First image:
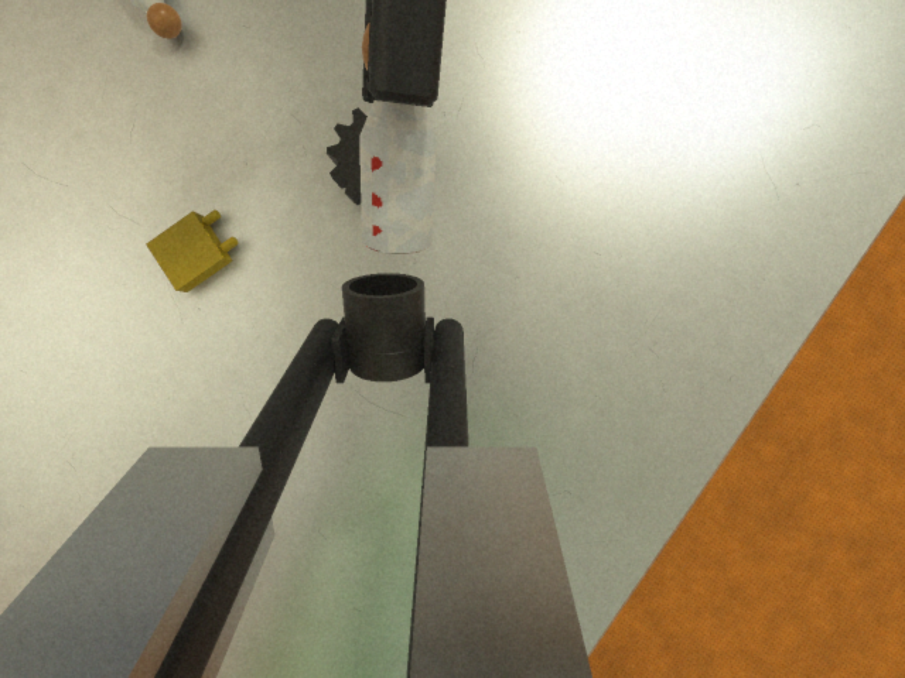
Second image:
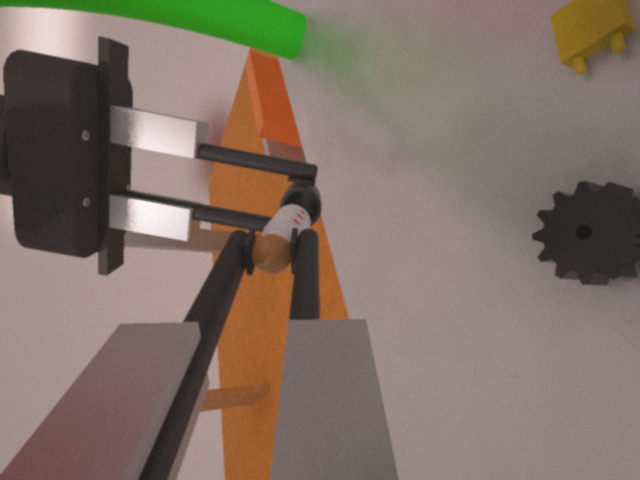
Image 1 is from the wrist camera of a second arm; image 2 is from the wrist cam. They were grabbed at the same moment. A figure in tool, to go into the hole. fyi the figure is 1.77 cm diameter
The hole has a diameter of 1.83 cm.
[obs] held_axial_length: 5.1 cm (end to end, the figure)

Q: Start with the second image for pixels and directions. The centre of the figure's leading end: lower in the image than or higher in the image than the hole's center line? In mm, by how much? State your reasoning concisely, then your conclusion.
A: Leading end at [292, 221], hole at [300, 208]
Gap along the axis ≈ 12.1 mm
Pushed straight in, it lands at [294, 215]
Its miss has a component of 7.4 px toward the bottom of the picture
Scale that way ≈ 1.84 px/mm
Offset = 7.4 / 1.84 = 4.0 mm
Answer: Lower, 4.0 mm

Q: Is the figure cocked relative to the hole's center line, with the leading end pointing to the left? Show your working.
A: Leading end at [292, 221]
50 mm back along its center line: [267, 261]
If it were straight, that would be at [284, 256]
The difference has a component of 17.2 px to the left
At about 2.71 px/mm, that's 17.2 / 2.71 = 6.3 mm
Its back end leans asin(6.3 / 50) = 7° that way, so its leading end points to the right
Answer: No

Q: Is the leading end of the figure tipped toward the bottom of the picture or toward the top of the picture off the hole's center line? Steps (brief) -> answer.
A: Leading end at [292, 221]
50 mm back along its center line: [267, 261]
If it were straight, that would be at [284, 256]
The difference has a component of 5.9 px toward the bottom of the picture
At about 2.54 px/mm, that's 5.9 / 2.54 = 2.3 mm
Its back end leans asin(2.3 / 50) = 3° that way, so its leading end points toward the top of the picture
Answer: Up
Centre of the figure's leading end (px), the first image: [397, 242]
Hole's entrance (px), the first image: [383, 284]
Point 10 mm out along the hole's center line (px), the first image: [381, 248]
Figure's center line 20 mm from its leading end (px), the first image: [398, 161]
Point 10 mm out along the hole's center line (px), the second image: [299, 212]
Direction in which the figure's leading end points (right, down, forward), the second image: [0.12, -0.34, 0.93]
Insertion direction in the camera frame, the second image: [-0.01, -0.30, 0.95]
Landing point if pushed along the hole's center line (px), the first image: [399, 287]

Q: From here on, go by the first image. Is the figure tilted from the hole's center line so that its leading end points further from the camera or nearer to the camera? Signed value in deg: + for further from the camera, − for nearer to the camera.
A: 7
